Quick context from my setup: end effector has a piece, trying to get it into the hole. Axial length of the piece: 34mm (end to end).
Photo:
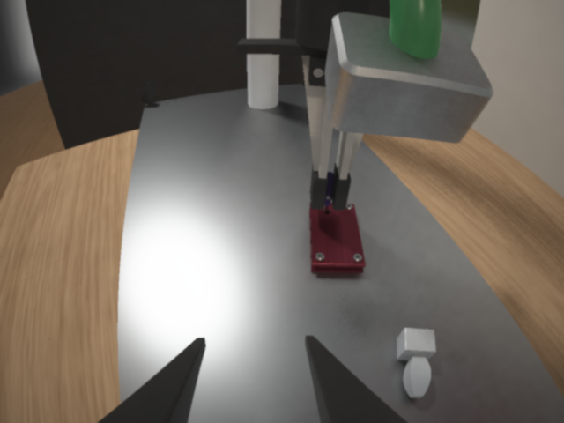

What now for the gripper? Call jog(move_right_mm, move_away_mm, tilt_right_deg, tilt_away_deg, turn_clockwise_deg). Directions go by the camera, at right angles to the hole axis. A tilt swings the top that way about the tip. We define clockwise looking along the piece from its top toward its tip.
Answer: jog(1.3, -1.2, 1, 2, 1)

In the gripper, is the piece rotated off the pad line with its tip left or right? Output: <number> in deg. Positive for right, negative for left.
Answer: 1.5

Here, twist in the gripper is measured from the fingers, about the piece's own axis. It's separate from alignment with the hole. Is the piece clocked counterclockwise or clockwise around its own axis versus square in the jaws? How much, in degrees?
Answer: Hard to tell from this view: somewhere between 26.0° clockwise and 32.0° counterclockwise. I'd look again from closer, or from another side.

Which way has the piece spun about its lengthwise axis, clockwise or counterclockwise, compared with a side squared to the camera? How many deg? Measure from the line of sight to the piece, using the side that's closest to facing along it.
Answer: Hard to tell from this view: probably between 18.0° clockwise and 40.0° counterclockwise. I'd look again from closer, or from another side.

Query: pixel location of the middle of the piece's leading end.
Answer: [325, 209]

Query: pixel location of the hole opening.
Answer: [327, 211]

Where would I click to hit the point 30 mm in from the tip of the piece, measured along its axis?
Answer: [329, 179]

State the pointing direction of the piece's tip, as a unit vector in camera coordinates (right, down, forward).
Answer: [0.00, 0.72, 0.70]

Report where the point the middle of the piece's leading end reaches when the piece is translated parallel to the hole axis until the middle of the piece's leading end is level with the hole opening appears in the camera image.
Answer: [325, 210]

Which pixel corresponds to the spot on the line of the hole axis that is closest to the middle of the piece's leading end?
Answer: [327, 210]
